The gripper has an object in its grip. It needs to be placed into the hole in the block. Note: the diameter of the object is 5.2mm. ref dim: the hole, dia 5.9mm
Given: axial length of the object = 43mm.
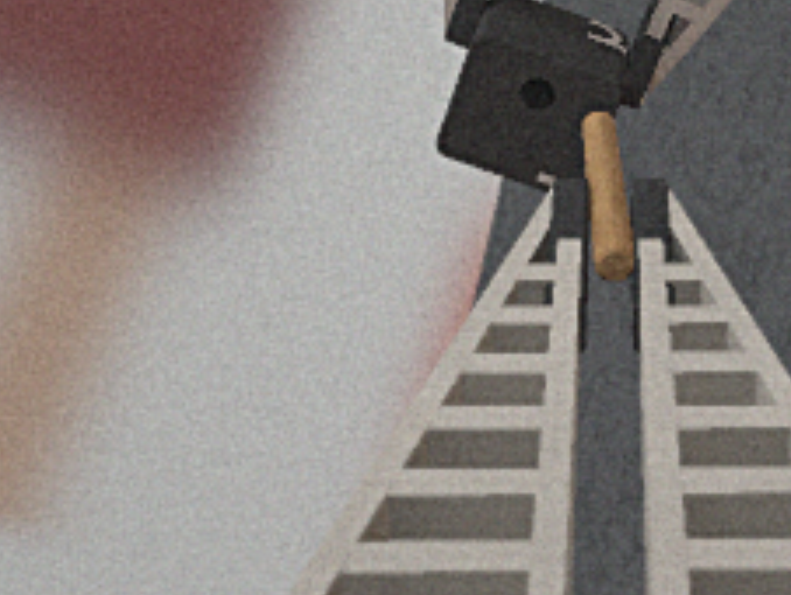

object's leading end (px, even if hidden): (598, 124)
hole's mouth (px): (537, 94)
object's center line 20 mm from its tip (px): (605, 181)
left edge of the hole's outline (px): (520, 91)
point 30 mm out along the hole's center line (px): (515, 182)
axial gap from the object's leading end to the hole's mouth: 8.5 mm
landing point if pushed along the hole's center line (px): (601, 102)
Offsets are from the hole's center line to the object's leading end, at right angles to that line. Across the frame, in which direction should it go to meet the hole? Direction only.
left
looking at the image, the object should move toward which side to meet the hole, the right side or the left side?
the left side
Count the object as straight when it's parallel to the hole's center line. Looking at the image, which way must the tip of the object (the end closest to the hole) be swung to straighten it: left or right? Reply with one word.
right
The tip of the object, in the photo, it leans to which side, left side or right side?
left
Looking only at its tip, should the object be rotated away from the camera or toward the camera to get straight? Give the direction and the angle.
Toward the camera, 3°
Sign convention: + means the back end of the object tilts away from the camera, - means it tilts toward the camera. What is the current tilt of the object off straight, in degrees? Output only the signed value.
-3
